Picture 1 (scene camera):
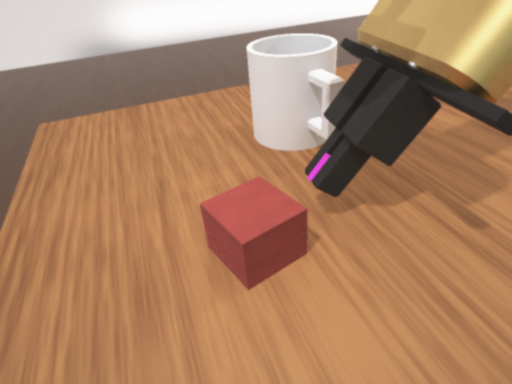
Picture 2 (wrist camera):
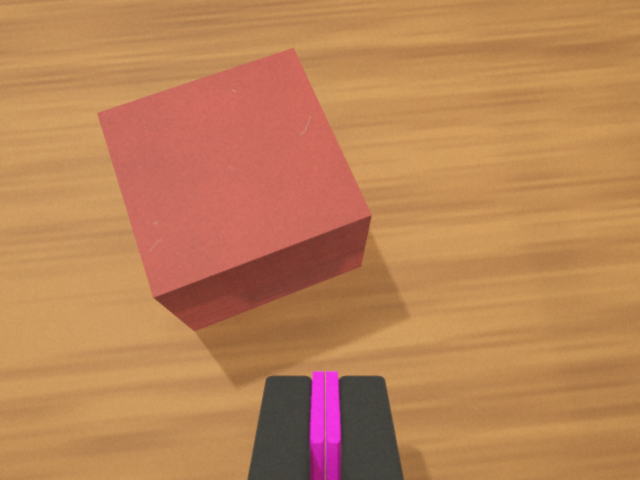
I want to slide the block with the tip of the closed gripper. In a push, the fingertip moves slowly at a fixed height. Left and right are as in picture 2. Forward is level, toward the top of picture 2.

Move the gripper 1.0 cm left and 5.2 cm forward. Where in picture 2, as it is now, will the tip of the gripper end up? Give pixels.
(278, 153)

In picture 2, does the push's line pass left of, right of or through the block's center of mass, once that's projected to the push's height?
Right of it

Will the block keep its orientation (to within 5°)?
No.
